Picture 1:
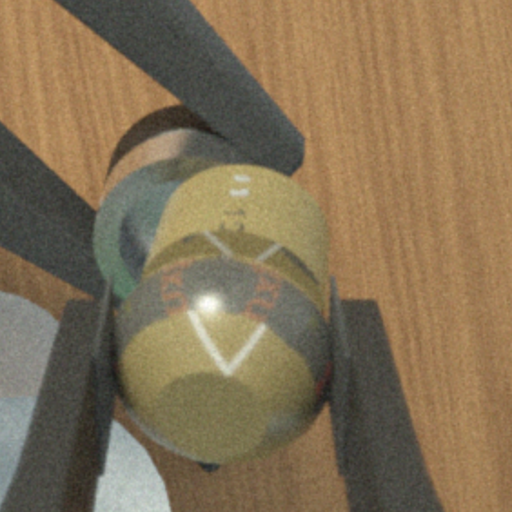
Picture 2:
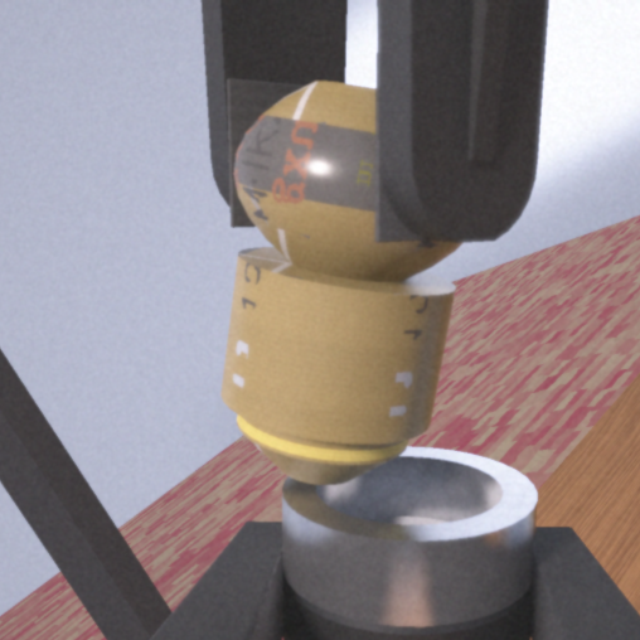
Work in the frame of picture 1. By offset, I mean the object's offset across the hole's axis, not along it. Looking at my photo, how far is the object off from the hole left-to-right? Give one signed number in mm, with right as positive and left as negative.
+10.1 mm

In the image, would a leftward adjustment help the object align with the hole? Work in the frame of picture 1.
Yes

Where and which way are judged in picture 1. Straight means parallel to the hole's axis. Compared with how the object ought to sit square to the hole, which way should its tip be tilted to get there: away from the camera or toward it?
Away from the camera

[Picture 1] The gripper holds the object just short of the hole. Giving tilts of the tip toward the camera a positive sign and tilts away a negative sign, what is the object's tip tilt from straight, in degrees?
+5.2°

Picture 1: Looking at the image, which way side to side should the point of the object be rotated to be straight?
Left

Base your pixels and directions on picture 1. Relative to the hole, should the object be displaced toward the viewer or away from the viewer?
Away from the viewer

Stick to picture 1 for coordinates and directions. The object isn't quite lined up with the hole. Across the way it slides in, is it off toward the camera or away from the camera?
toward

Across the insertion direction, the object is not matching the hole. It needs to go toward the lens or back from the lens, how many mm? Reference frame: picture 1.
Back from the lens, 7.0 mm.
